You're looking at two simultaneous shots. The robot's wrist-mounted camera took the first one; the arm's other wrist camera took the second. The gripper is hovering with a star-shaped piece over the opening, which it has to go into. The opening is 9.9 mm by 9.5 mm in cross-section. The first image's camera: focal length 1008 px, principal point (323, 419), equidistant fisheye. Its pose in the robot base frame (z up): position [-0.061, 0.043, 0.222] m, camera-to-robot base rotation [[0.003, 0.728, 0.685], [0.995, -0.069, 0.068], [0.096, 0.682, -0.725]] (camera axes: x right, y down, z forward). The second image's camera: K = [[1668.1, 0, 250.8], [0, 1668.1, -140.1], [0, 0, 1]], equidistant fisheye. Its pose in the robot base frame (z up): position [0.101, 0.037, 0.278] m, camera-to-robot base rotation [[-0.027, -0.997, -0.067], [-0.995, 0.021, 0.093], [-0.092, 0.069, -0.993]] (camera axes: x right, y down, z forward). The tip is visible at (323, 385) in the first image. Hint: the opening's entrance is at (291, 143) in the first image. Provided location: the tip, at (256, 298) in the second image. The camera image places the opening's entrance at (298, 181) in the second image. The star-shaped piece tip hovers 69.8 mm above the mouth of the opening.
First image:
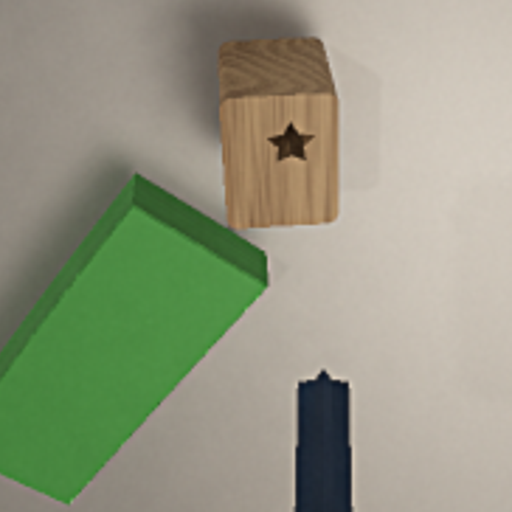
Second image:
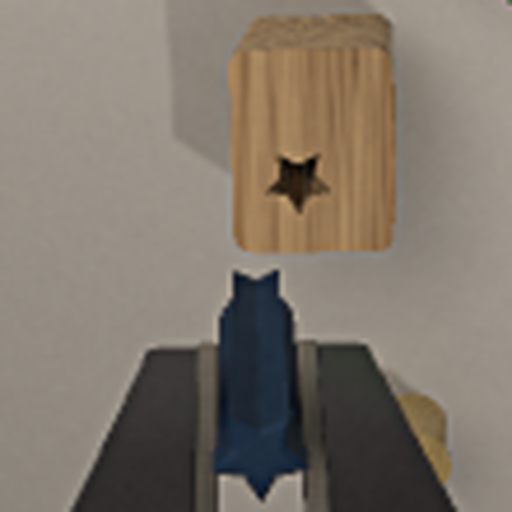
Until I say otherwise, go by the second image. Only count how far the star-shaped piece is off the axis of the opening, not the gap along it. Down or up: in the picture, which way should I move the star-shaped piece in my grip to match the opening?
down
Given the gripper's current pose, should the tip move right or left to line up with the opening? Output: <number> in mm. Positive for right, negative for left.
+0.1
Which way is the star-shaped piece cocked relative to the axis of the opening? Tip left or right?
Left
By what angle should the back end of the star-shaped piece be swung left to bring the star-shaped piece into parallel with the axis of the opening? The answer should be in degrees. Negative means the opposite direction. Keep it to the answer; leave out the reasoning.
+5
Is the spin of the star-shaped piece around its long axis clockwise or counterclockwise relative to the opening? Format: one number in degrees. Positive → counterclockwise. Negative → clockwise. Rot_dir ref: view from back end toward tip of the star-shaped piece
0
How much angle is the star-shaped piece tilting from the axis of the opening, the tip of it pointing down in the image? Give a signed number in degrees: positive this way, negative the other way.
+4
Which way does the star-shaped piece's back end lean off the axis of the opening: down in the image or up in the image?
Up
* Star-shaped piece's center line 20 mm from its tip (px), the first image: (323, 486)
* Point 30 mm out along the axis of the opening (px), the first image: (302, 219)
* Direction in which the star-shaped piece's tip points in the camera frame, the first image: [0.00, -0.74, 0.68]
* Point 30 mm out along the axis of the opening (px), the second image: (283, 239)
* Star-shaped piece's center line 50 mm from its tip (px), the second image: (260, 455)
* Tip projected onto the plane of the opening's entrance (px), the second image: (297, 146)
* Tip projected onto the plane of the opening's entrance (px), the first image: (291, 166)
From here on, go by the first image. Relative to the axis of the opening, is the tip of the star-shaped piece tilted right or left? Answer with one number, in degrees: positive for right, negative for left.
+6
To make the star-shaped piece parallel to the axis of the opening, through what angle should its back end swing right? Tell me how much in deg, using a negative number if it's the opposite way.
+6
